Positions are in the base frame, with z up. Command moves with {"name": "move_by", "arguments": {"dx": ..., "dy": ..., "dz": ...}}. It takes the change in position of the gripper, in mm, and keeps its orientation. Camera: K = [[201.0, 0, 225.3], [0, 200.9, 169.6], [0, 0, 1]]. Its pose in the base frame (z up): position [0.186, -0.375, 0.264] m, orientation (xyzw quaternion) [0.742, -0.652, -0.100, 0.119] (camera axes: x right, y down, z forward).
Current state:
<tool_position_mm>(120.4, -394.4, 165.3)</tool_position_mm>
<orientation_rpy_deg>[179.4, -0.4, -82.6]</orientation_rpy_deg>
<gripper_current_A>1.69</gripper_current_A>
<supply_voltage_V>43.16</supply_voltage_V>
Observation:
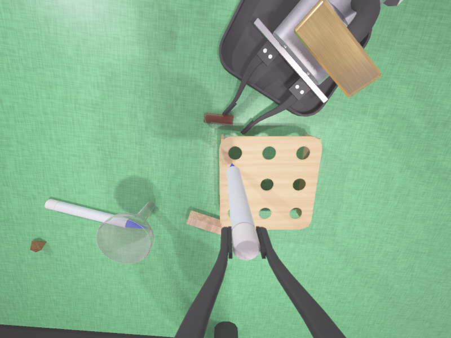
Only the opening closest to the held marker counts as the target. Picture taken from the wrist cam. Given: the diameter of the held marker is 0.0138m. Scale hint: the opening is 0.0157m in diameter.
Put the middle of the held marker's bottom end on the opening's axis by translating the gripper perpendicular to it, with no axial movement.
{"name": "move_by", "arguments": {"dx": 12.3, "dy": -2.3, "dz": 0.0}}
